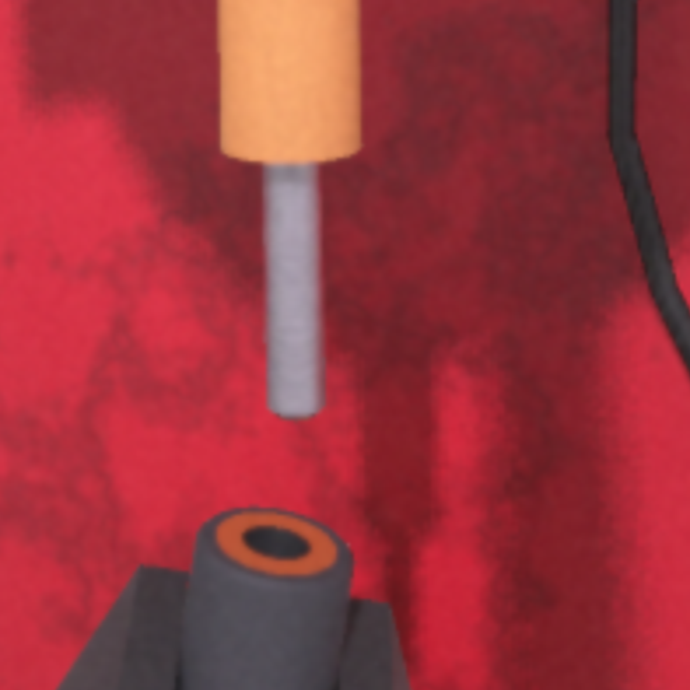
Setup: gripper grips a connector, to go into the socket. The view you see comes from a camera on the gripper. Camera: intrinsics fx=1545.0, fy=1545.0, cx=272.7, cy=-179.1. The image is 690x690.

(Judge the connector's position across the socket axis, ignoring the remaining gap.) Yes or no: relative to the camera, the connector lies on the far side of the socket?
Yes

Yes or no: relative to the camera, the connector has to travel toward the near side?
Yes

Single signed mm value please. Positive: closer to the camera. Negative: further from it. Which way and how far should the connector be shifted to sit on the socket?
0.7

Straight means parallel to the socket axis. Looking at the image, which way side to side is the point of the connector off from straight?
Right
